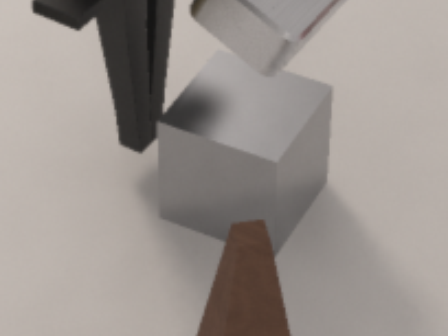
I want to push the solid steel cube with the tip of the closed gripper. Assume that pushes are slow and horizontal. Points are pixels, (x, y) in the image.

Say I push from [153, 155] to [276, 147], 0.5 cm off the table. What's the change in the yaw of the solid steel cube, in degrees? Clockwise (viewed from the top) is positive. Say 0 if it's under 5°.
39
